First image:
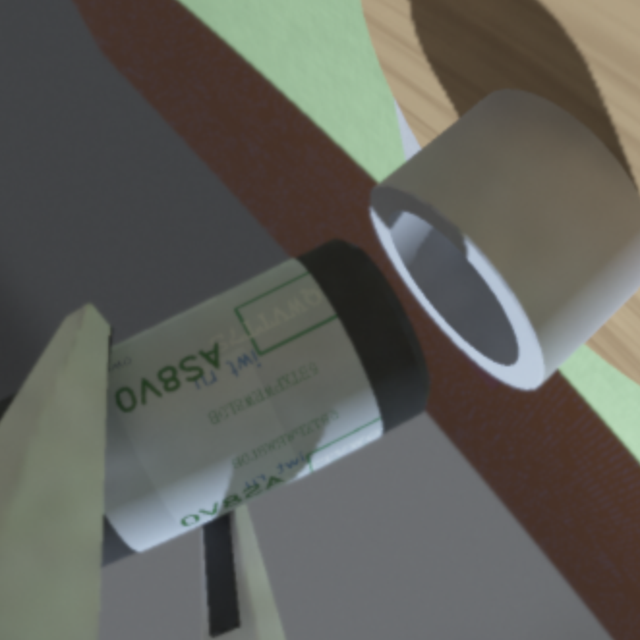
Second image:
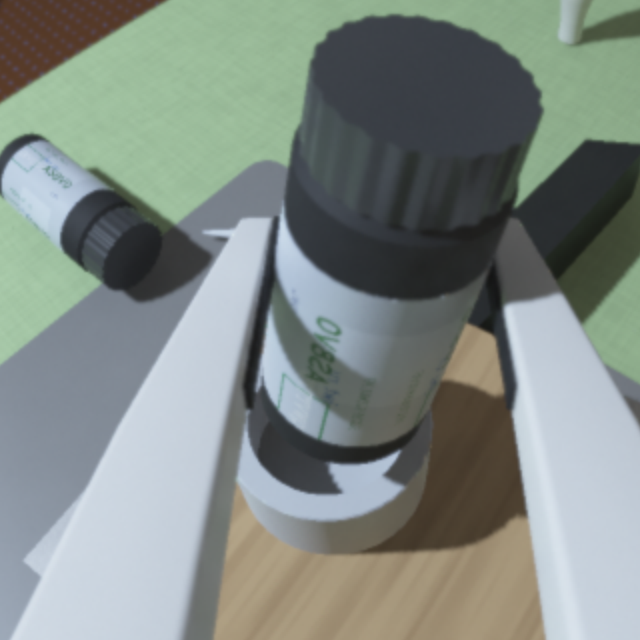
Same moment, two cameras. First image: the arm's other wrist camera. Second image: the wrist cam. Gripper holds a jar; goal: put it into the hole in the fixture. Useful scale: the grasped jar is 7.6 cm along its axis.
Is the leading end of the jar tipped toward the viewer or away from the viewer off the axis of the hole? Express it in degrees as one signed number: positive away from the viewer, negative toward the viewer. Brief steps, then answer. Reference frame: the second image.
Leading end at (342, 396)
50 mm back along its center line: (390, 221)
If it were straight, that would be at (329, 243)
The difference has a component of 19.3 px away from the viewer
At about 5.45 px/mm, that's 19.3 / 5.45 = 3.5 mm
Its tail end leans asin(3.5 / 50) = 4° that way, so its leading end points toward the viewer
So: -4

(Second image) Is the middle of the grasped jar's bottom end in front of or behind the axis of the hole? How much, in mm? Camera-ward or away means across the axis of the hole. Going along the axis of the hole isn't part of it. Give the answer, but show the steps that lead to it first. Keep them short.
The second image: leading end at (342, 396), hole at (326, 421)
The first image: leading end at (386, 321), hole at (451, 290)
Let g be the gap along the axis, d the offset away from the second image's camera, and s the offset to the right in the second image
s ≈ 3.8 mm
In the second image it looks 4.5 mm out along the axis: 0.41 g + 0.91 d - 0.02 s = 4.5
In the first image it looks 11.4 mm out along the axis: 0.96 g + 0.26 d - 0.14 s = 11.4
Solving: g = 12.6 mm, d = -0.7 mm
So: 0.7 mm in front

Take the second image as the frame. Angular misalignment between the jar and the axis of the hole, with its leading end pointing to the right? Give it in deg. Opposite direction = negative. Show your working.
Leading end at (342, 396)
50 mm back along its center line: (390, 221)
If it were straight, that would be at (329, 243)
The difference has a component of 64.1 px to the right
At about 6.91 px/mm, that's 64.1 / 6.91 = 9.3 mm
Its tail end leans asin(9.3 / 50) = 11° that way, so its leading end points to the left
So: -11

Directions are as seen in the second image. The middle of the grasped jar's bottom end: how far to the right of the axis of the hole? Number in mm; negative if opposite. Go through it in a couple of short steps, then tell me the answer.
Leading end at (342, 396), hole at (326, 421)
Gap along the axis ≈ 12.7 mm
Pushed straight in, it lands at (345, 423)
Its miss has a component of 18.4 px to the right
Scale that way ≈ 4.86 px/mm
Offset = 18.4 / 4.86 = 3.8 mm
So: 3.8
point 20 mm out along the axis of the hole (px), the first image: (361, 365)
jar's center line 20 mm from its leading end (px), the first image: (277, 377)
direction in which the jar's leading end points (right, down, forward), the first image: [0.90, -0.44, -0.01]
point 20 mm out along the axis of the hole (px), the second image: (320, 378)
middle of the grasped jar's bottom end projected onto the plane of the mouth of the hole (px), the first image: (443, 273)

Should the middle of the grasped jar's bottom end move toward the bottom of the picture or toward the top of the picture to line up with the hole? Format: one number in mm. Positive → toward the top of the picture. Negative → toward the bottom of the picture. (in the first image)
-3.0

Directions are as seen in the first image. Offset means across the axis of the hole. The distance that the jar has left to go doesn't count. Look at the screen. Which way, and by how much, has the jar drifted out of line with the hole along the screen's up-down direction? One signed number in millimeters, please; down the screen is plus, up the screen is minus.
-3.0 mm

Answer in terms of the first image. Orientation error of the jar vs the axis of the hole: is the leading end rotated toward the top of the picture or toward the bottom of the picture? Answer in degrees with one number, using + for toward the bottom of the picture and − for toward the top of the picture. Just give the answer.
11
